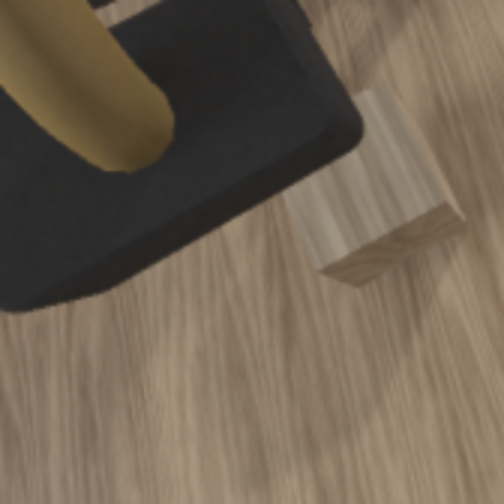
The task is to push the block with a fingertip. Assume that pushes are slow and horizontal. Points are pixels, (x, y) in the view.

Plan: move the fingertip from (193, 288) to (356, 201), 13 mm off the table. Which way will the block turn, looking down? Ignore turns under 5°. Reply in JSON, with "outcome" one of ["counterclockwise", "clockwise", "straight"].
{"outcome": "straight"}
